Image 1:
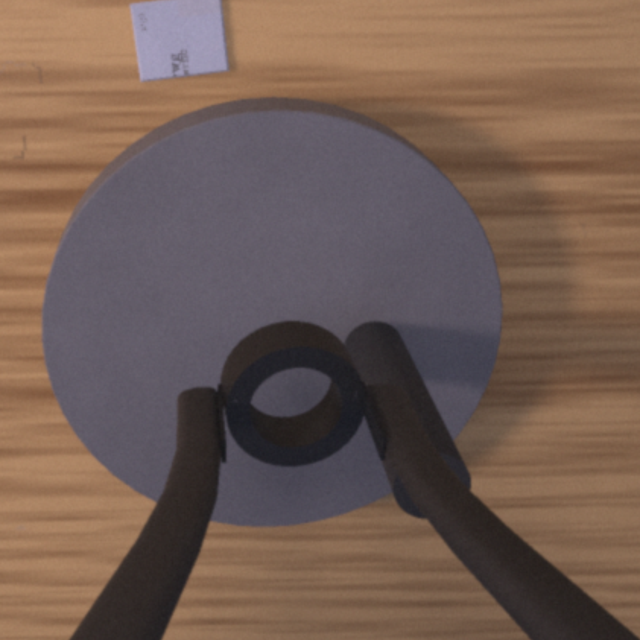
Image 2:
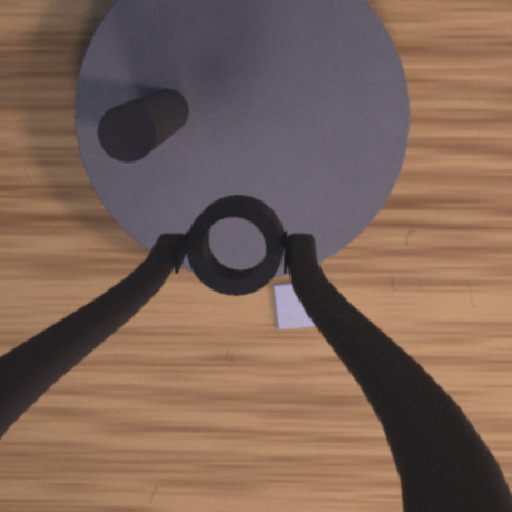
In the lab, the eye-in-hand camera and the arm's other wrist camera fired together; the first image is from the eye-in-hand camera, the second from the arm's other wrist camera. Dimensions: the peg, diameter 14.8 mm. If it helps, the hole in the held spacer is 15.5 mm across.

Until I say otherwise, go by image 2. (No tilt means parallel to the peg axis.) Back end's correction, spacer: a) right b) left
a
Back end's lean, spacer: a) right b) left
b
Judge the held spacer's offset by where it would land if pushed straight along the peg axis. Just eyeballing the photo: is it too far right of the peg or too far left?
It's too far right.
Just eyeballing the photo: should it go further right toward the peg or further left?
It should go further left.
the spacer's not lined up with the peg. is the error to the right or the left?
to the right
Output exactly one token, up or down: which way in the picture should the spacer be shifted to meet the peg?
up
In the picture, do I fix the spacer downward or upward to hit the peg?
Fix it upward in the picture.
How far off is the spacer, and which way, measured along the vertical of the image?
26.4 mm toward the bottom
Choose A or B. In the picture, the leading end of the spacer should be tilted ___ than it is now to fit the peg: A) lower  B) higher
B
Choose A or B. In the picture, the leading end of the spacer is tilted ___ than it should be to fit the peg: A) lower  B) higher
A
